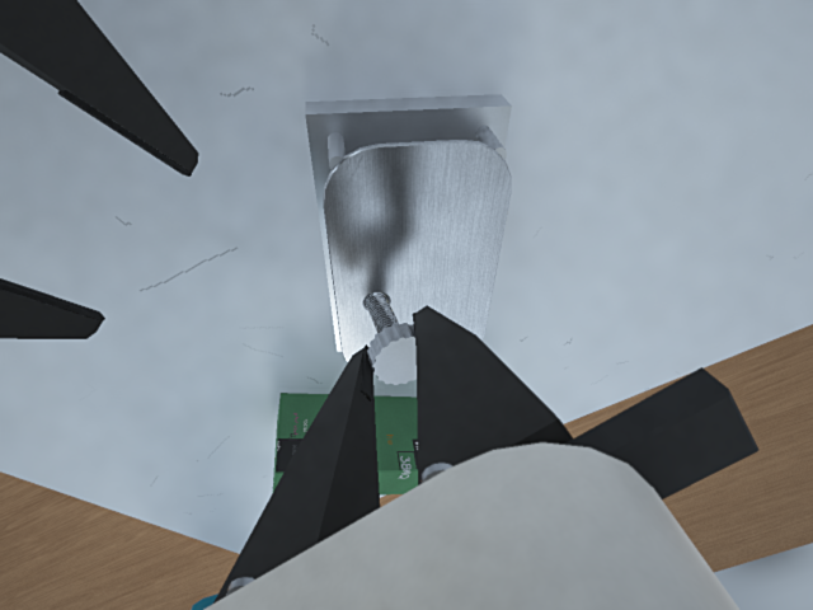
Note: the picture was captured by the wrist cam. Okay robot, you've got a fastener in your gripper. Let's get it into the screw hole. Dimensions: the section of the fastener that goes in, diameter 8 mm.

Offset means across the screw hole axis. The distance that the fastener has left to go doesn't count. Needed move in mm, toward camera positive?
-2 mm
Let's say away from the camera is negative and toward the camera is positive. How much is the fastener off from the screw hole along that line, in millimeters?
+2 mm
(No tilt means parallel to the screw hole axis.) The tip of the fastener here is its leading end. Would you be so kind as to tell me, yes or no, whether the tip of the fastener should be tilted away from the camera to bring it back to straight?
No
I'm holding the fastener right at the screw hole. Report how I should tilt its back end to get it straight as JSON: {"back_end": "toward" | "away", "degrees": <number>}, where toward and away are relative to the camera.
{"back_end": "away", "degrees": 6}
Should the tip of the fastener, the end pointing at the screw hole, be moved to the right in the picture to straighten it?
Yes
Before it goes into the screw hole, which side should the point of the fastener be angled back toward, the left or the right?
It should be angled back toward the right.
